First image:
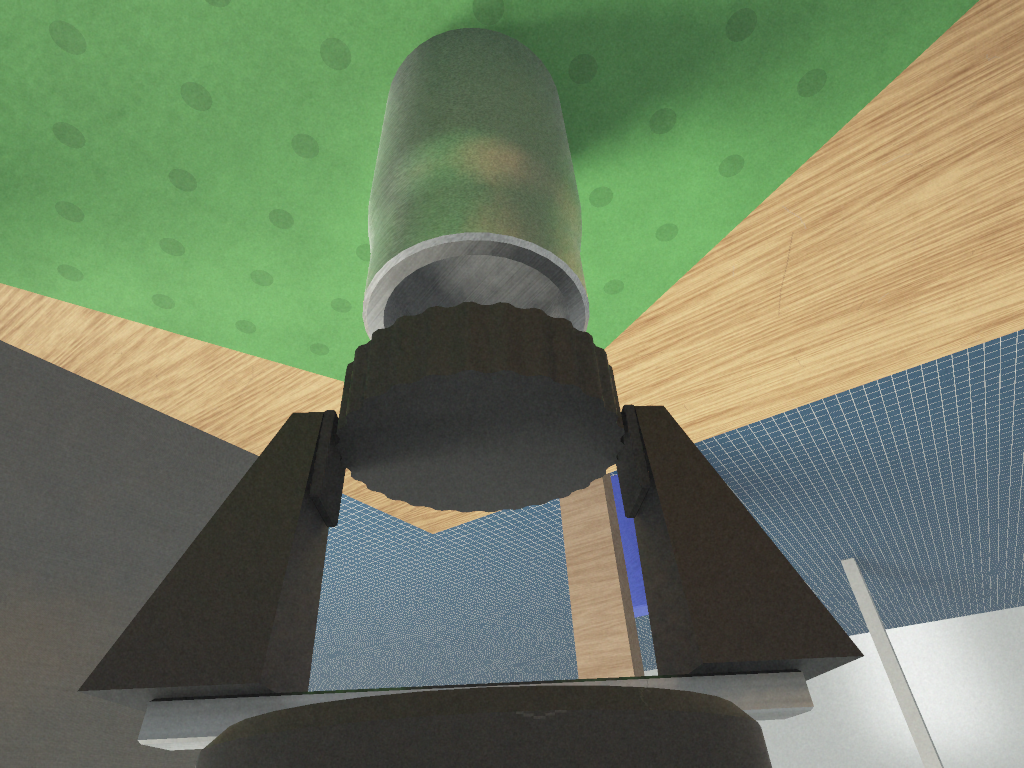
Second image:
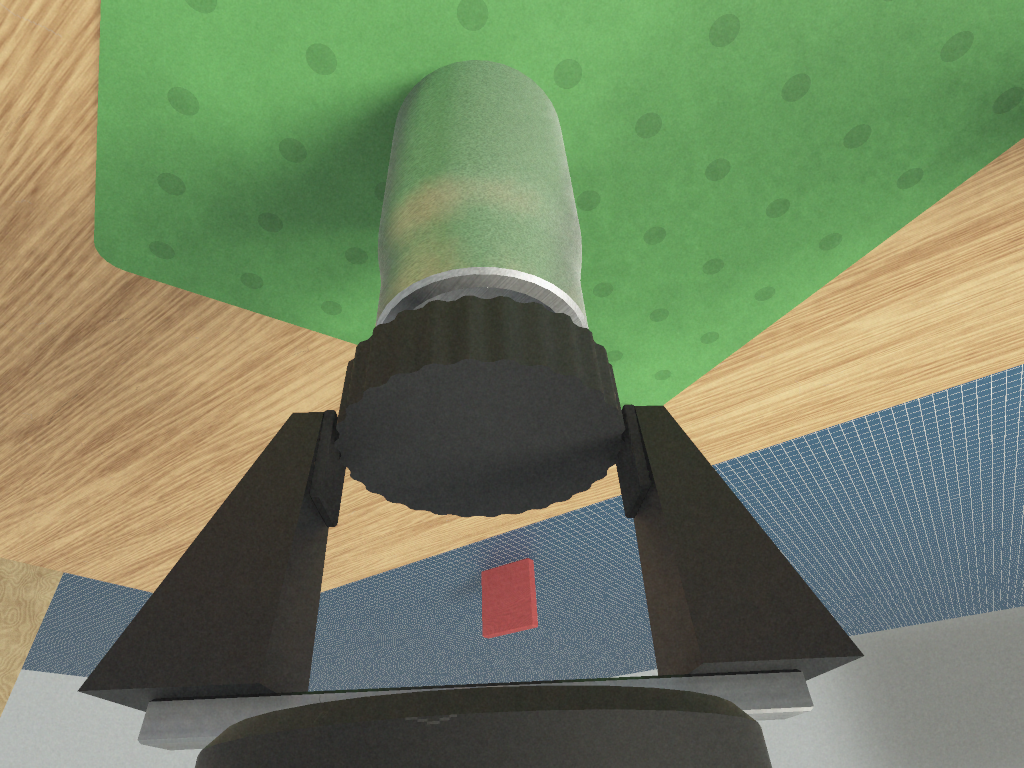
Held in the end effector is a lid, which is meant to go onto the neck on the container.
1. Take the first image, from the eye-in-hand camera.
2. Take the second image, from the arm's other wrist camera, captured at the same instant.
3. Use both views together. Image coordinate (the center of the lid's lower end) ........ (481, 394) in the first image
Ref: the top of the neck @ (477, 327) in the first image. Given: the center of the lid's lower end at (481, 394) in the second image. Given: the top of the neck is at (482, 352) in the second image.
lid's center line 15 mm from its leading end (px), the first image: (482, 451)
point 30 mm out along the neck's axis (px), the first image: (478, 431)
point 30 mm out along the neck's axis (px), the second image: (485, 453)
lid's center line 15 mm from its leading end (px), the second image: (482, 449)
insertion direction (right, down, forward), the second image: [-0.05, -0.79, 0.61]
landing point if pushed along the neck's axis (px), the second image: (480, 340)
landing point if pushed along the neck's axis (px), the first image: (480, 340)
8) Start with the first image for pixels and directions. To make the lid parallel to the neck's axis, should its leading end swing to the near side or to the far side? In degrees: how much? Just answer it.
far side, 2°
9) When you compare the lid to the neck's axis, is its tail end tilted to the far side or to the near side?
far side
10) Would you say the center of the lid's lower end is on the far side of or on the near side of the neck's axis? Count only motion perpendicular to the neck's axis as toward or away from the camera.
far side
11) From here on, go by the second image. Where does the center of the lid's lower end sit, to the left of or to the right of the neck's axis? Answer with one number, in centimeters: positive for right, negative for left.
-0.06
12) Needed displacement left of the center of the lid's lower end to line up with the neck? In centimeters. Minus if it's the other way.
-0.06
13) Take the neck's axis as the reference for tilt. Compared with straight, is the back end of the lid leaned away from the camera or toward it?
Toward the camera
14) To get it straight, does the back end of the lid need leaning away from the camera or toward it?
Away from the camera
